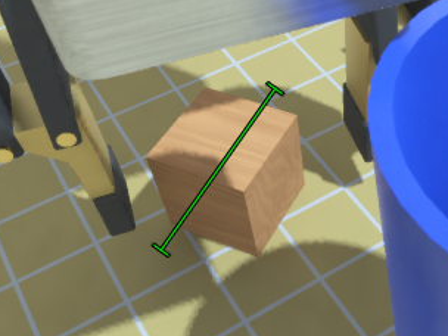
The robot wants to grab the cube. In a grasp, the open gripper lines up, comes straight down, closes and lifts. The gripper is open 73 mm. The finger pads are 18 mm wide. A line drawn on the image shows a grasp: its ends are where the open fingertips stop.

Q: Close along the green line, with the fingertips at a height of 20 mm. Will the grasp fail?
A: No
